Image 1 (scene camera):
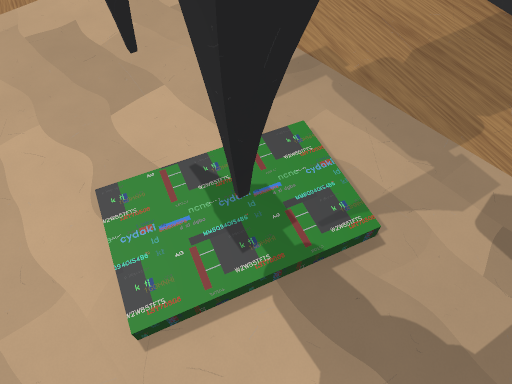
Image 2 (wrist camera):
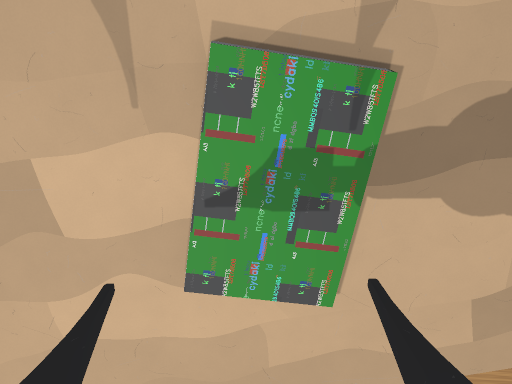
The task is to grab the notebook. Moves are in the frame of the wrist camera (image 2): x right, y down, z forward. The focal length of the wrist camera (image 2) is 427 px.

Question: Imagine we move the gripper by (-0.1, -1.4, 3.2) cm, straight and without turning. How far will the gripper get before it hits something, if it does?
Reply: All the way

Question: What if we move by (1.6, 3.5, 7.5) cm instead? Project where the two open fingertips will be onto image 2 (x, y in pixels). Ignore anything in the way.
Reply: (186, 319) and (361, 315)

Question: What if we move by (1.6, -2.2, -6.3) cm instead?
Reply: (93, 254) and (497, 247)

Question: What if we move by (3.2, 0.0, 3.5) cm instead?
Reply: (207, 270) and (415, 266)

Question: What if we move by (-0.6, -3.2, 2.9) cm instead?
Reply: (121, 202) and (338, 199)
